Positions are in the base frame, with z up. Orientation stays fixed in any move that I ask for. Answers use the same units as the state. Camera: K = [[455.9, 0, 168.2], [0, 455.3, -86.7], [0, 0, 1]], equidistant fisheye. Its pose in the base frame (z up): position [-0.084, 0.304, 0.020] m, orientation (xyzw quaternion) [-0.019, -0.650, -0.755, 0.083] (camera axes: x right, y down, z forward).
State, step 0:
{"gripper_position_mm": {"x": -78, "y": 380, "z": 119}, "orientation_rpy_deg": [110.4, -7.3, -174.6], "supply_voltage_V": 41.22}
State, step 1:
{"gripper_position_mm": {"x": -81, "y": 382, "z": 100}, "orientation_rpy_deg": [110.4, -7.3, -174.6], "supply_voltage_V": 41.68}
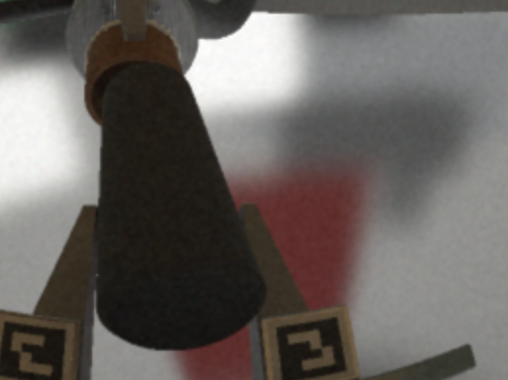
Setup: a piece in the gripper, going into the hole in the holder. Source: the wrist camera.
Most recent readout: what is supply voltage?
41.68 V
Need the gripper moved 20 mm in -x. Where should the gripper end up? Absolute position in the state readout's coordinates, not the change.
{"x": -101, "y": 382, "z": 100}
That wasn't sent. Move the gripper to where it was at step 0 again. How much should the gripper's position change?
{"x": 3, "y": -2, "z": 19}
